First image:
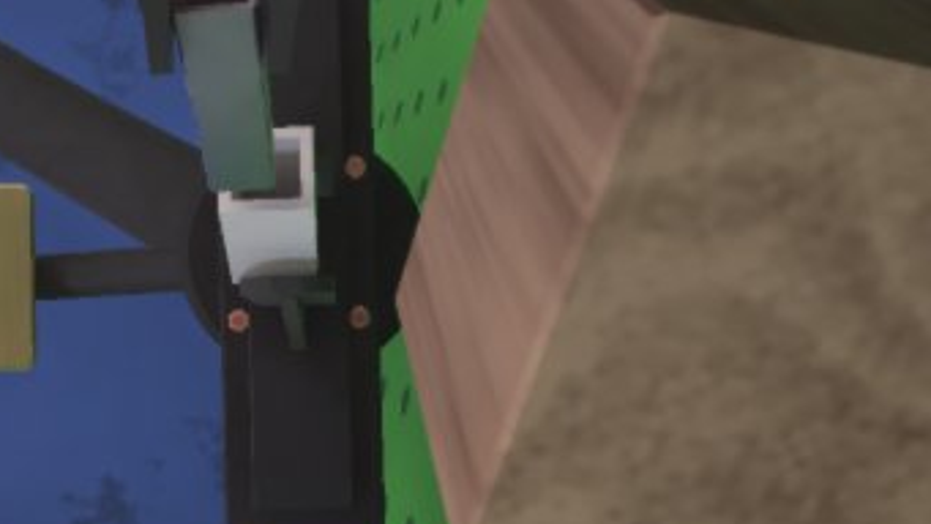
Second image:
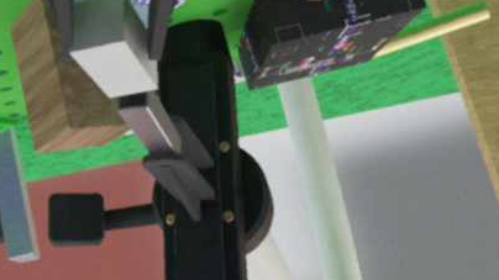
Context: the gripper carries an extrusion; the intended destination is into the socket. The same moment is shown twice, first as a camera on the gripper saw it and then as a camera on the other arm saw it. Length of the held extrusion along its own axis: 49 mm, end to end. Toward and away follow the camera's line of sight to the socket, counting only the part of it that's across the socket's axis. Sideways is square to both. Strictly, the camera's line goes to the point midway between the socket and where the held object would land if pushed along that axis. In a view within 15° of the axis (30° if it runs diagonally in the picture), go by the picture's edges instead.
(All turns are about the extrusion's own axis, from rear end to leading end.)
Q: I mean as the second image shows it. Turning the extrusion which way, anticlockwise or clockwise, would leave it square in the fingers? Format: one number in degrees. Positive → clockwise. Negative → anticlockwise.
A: 0
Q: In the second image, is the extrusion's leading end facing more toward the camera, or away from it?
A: Toward
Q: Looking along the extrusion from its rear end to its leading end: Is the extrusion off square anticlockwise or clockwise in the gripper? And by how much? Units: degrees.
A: 0 degrees
